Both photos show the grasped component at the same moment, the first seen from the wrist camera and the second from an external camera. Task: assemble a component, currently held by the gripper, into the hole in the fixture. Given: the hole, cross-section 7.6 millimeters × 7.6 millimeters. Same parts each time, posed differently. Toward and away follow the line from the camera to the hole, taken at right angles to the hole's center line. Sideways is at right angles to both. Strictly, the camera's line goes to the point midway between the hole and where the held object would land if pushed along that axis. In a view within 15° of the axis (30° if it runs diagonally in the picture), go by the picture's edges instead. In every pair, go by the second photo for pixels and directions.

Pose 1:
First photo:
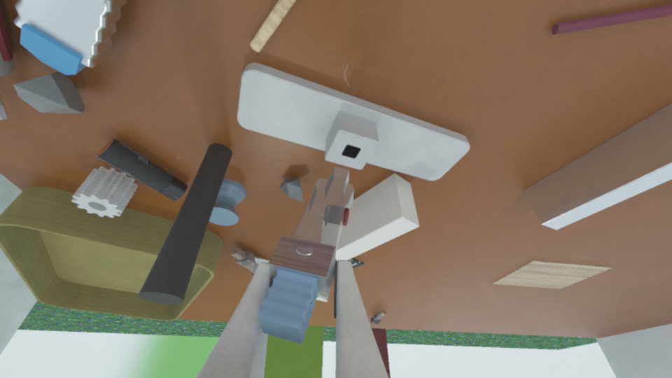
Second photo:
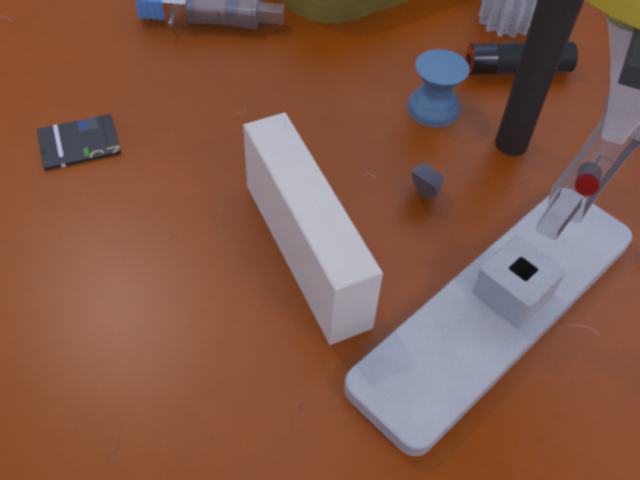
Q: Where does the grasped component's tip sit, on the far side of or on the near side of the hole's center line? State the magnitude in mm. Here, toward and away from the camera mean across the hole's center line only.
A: 5.1 mm to the far side
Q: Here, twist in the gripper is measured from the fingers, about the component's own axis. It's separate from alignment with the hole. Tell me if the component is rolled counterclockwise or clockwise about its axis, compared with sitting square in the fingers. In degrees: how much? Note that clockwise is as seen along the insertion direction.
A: 1.3° clockwise
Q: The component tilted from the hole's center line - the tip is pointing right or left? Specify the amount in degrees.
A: 9.8° left
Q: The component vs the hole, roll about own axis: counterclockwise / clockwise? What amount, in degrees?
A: 21.8° counterclockwise
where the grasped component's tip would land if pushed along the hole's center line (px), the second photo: (532, 260)
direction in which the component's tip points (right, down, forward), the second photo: [-0.30, 0.68, 0.67]

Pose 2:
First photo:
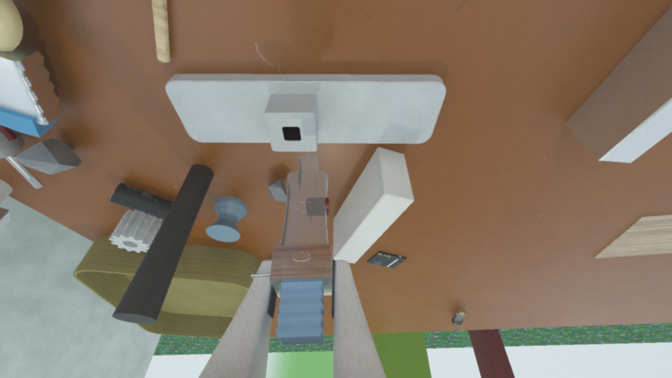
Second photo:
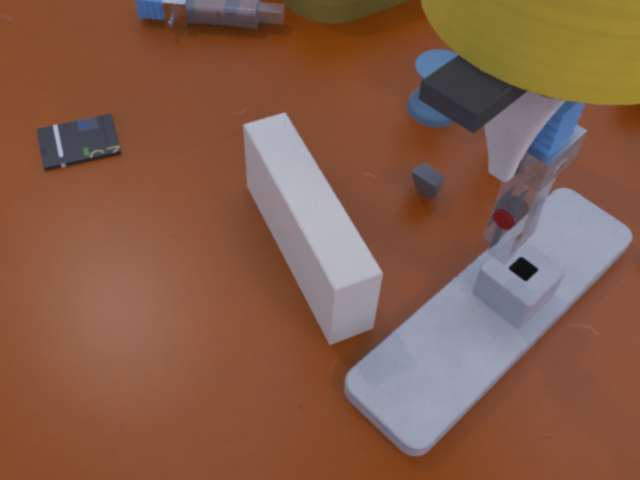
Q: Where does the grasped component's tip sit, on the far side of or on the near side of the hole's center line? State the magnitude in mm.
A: 5.7 mm to the near side
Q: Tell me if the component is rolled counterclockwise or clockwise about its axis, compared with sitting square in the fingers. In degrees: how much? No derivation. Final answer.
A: 0.0°
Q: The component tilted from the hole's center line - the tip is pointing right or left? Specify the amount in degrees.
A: 0.9° right
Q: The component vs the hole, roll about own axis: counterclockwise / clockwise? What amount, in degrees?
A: 1.0° counterclockwise
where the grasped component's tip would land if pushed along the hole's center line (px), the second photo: (495, 271)
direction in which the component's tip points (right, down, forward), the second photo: [0.00, 0.58, 0.82]

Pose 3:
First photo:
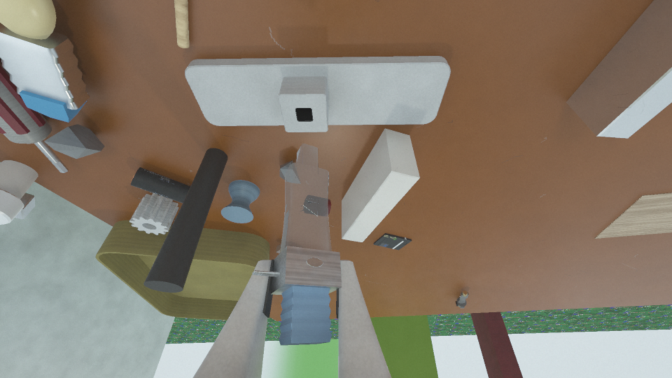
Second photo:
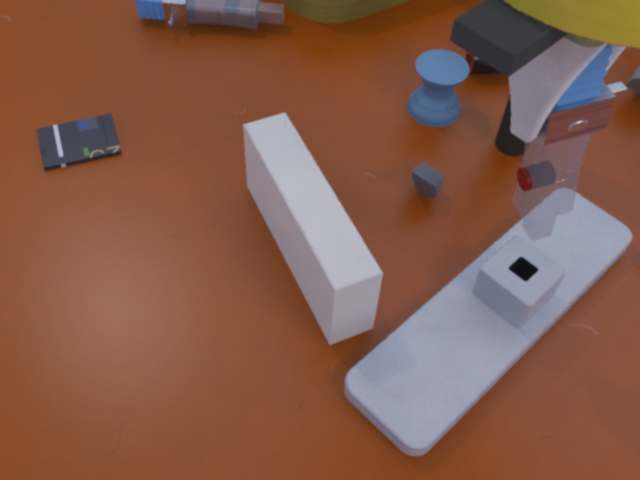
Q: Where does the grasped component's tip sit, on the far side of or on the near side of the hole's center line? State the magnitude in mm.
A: 3.2 mm to the near side
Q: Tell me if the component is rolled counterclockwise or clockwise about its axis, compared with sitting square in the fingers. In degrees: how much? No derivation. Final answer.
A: 28.1° clockwise
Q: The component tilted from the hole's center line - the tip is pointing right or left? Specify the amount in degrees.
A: 6.9° right
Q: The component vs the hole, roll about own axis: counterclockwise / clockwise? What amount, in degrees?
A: 27.9° clockwise
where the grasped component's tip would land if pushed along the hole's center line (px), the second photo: (517, 274)
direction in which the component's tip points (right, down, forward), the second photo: [0.08, 0.63, 0.77]

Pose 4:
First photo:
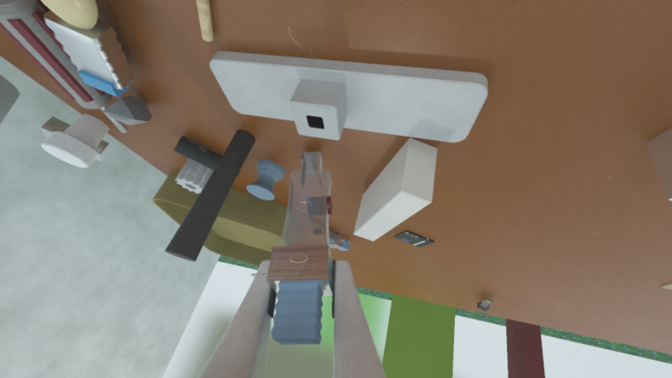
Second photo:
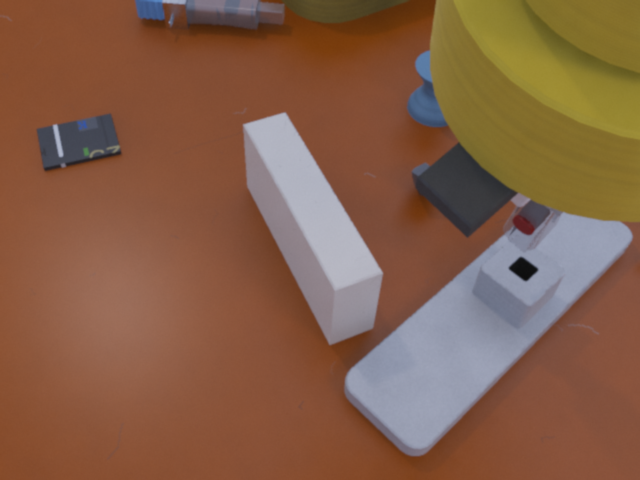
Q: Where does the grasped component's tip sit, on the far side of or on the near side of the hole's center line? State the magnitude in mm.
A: 2.8 mm to the near side
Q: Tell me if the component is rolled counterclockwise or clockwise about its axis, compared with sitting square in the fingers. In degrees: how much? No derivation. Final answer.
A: 4.6° counterclockwise
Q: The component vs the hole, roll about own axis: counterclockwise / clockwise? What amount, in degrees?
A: 1.8° counterclockwise
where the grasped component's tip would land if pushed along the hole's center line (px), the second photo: (509, 269)
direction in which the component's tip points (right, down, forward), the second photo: [0.05, 0.36, 0.93]

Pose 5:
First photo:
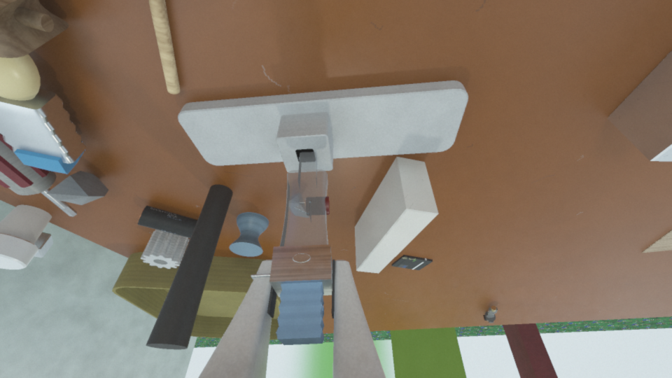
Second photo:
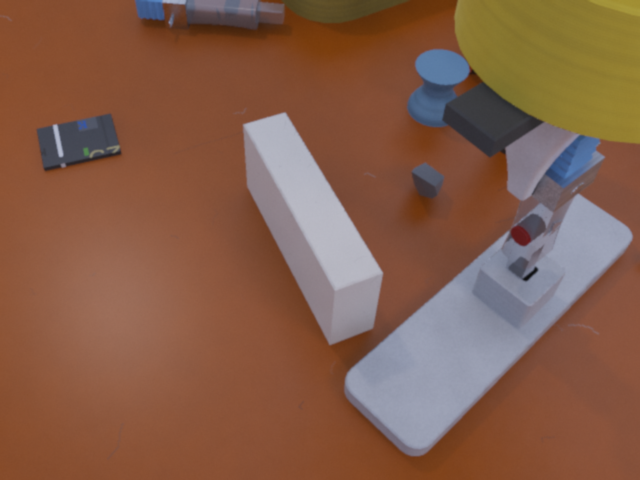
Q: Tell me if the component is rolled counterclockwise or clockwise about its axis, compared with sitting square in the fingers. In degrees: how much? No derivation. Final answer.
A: 0.0°
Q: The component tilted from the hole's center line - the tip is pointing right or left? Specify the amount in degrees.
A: 1.0° right
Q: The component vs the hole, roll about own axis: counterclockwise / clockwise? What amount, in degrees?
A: 4.6° clockwise
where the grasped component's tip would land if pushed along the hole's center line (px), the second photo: (519, 268)
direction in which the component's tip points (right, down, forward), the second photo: [0.00, 0.58, 0.82]

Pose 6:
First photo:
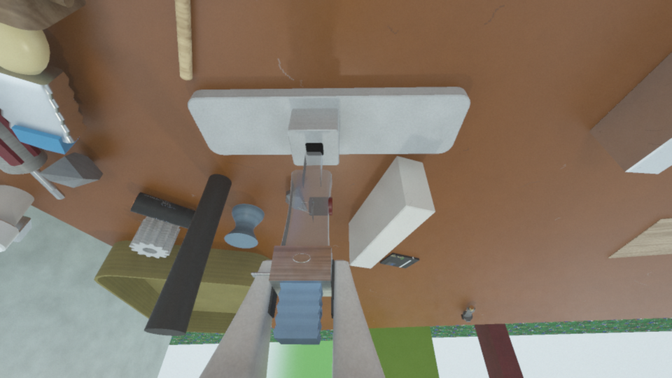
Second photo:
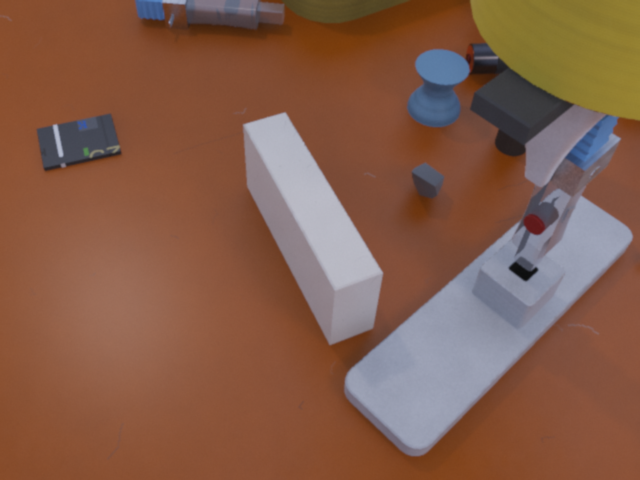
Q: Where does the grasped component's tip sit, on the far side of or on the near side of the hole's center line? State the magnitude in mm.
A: 0.0 mm
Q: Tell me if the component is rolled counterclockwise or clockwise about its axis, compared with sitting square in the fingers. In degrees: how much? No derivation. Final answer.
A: 0.0°
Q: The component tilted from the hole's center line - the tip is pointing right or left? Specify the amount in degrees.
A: 0.0°
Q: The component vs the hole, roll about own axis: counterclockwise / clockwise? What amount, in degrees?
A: 0.0°
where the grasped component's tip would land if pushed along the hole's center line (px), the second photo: (523, 268)
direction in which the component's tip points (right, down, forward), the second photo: [-0.03, 0.60, 0.80]
